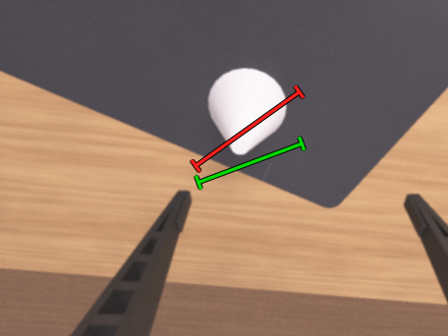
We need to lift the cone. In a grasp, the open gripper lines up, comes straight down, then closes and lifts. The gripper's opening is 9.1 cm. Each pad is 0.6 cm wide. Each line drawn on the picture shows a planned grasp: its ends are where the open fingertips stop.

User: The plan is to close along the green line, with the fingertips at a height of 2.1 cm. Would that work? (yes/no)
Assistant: no
